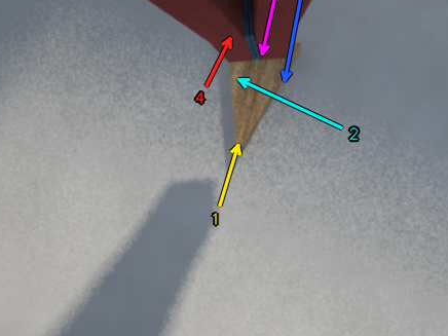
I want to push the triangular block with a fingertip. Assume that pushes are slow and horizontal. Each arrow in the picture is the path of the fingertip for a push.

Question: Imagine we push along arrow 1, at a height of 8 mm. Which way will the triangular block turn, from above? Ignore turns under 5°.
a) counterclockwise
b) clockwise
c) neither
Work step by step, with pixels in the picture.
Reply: The push goes from (219, 205) to (238, 145).
In the picture, it goes mostly up.
The center of mass is at (256, 77).
The push's line passes through the center of mass.
Pushing up, through the center of mass, slides it with almost no turn.
Answer: c
